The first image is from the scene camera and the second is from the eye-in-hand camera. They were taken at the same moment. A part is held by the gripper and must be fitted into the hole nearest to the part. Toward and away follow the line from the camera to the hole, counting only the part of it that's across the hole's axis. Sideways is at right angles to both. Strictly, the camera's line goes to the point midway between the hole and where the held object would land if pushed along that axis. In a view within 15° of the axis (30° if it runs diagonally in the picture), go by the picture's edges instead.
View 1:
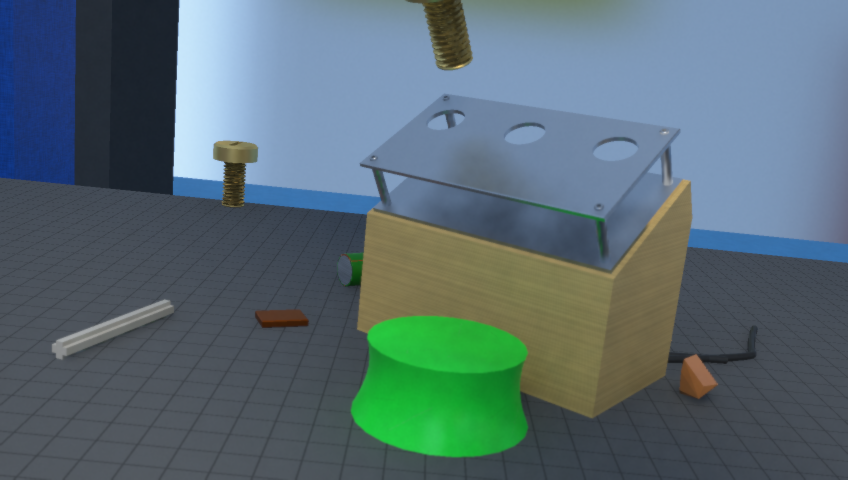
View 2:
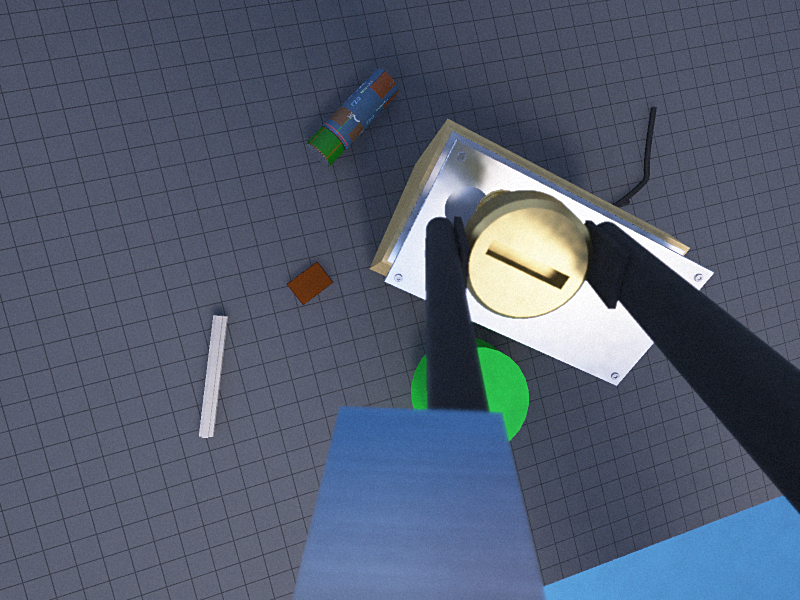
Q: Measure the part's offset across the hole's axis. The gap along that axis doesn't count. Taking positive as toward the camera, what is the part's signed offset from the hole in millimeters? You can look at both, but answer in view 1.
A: -3.6 mm
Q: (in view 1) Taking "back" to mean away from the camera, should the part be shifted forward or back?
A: forward
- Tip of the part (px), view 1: [454, 62]
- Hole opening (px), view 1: [445, 119]
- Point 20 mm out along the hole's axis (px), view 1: [437, 86]
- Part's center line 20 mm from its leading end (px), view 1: [447, 26]
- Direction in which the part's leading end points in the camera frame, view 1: [0.21, 0.79, 0.57]
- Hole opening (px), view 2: [467, 209]
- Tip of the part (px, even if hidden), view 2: [499, 213]
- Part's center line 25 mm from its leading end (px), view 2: [510, 233]
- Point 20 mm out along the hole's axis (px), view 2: [471, 222]
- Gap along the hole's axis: 29.3 mm
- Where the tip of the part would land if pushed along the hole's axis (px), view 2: [490, 195]
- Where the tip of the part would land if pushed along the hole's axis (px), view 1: [465, 111]
